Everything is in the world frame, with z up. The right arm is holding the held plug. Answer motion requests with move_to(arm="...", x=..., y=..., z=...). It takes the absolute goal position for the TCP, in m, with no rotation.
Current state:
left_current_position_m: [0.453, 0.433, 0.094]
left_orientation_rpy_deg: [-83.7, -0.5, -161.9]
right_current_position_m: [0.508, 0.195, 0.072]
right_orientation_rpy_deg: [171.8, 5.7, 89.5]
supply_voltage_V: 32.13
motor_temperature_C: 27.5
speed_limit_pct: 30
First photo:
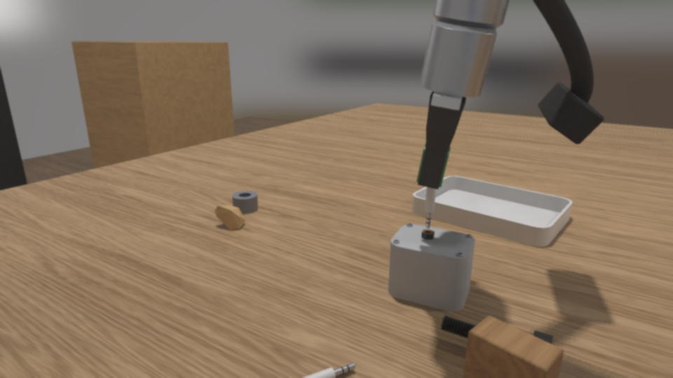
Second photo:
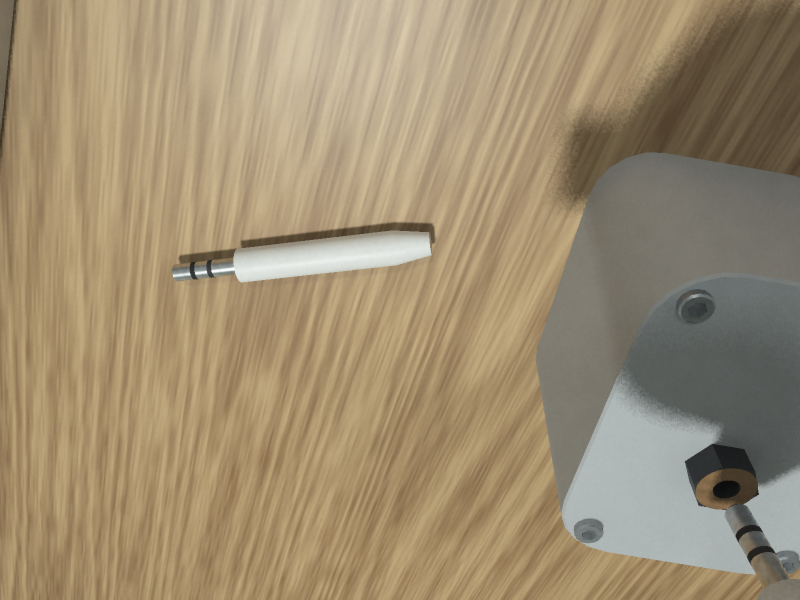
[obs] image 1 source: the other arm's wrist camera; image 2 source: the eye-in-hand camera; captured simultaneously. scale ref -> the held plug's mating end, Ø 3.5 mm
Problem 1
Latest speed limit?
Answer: 30%
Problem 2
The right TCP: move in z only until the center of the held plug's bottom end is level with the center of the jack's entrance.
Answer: move_to(arm="right", x=0.508, y=0.195, z=0.069)
